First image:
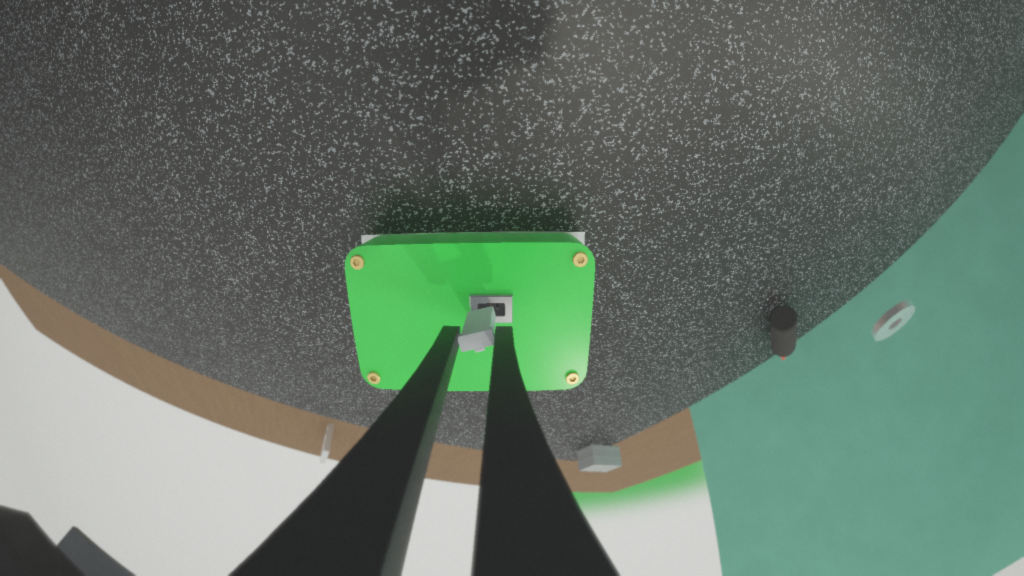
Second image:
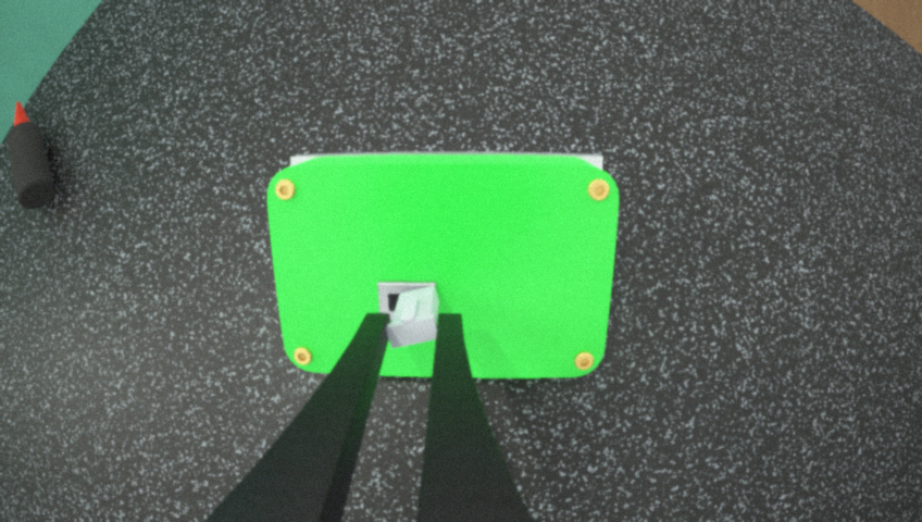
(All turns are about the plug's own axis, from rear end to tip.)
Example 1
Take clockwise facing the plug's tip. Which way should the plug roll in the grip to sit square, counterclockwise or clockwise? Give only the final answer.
counterclockwise

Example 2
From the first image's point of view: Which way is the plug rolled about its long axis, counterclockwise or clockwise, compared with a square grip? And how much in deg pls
counterclockwise, 14 degrees

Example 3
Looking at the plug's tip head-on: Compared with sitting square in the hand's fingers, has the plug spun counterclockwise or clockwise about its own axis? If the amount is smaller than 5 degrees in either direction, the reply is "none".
clockwise
